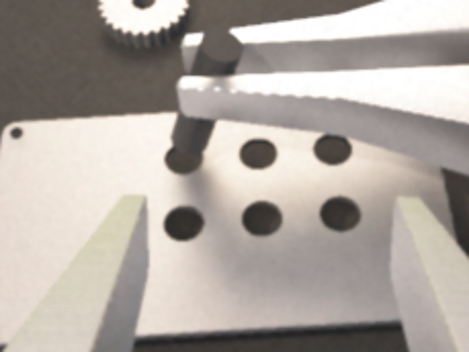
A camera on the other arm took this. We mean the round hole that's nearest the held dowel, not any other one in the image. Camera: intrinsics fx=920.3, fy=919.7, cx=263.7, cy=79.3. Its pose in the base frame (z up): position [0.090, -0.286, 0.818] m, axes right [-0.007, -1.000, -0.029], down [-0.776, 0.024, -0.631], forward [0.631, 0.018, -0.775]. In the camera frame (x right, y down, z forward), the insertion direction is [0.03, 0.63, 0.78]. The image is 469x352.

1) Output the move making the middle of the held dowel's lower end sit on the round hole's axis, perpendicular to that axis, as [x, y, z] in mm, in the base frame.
[-1.7, 2.8, 0.0]

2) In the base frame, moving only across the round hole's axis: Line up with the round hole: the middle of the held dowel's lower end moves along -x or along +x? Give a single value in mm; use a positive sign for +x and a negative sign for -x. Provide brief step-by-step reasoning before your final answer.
Move right ≈ -3.0 mm, along [0.18, -0.98, 0.00]
Move farther from the camera ≈ -1.1 mm, along [0.98, 0.18, 0.00]
x: -3.0 × 0.18 + -1.1 × 0.98 = -1.6 mm
Answer: -1.6

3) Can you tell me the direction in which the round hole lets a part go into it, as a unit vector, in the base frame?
[0.00, 0.00, -1.00]

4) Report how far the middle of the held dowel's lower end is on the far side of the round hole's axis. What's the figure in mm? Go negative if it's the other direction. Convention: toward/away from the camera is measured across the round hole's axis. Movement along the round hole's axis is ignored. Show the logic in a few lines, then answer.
Leading end at [189, 139], round hole at [183, 158]
Gap along the axis ≈ 9.1 mm
Pushed straight in, it lands at [192, 154]
Its miss has a component of 2.7 px farther from the camera
Scale that way ≈ 2.34 px/mm
Offset = 2.7 / 2.34 = 1.2 mm
Answer: 1.2

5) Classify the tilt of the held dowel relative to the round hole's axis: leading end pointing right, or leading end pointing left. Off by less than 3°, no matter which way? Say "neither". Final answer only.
Left

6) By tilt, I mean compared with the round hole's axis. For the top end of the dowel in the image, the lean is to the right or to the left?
right

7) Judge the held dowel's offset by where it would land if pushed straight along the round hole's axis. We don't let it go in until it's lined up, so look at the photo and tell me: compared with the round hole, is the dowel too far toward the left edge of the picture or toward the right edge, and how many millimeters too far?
Toward the right edge, 3.0 mm

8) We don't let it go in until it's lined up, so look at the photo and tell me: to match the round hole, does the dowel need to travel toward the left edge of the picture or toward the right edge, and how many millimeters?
Toward the left edge, 3.0 mm

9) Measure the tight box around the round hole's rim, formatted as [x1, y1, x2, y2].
[164, 142, 203, 174]

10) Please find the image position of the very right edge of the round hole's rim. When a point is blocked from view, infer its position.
[203, 154]

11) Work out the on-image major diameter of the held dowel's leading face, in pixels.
39

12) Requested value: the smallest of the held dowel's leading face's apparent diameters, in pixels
31

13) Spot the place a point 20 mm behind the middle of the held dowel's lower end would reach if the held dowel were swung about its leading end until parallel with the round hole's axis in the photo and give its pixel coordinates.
[184, 103]
